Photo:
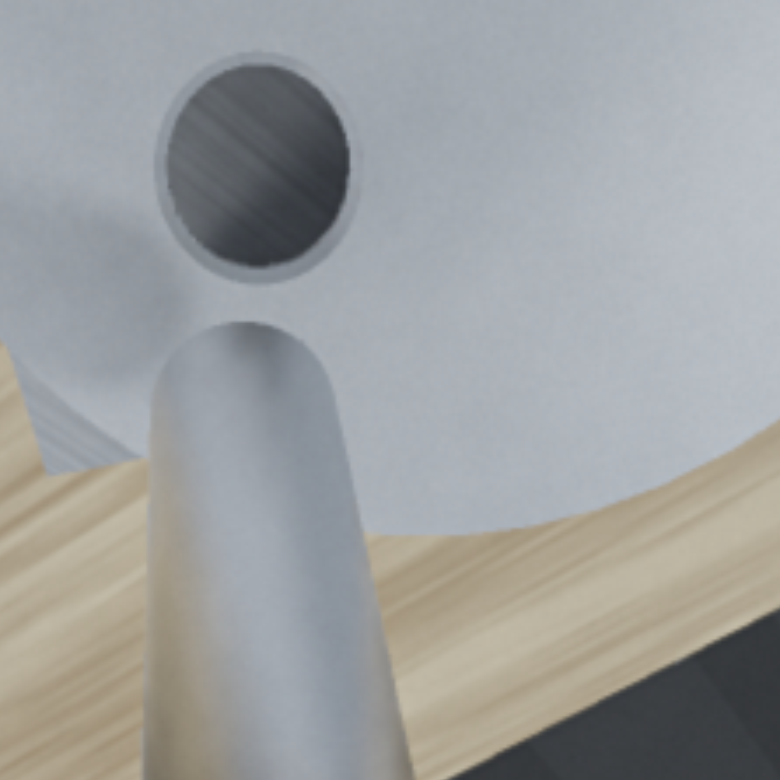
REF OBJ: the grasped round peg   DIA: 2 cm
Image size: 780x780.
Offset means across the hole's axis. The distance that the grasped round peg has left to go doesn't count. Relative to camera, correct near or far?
Near

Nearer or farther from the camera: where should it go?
nearer

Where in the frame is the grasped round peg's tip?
[243, 418]

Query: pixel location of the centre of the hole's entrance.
[259, 174]

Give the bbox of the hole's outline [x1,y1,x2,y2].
[166, 66, 351, 272]

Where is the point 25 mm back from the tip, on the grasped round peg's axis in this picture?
[253, 527]

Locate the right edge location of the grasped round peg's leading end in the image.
[336, 409]

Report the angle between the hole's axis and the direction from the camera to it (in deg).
15

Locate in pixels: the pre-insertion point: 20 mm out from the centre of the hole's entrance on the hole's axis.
[265, 231]

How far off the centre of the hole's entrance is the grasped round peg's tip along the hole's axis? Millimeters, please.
Can't tell exactly from nearly end-on: roughly 15 to 34 mm. A look from the side would settle it.

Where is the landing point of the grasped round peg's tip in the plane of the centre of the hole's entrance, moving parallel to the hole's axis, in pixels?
[239, 339]
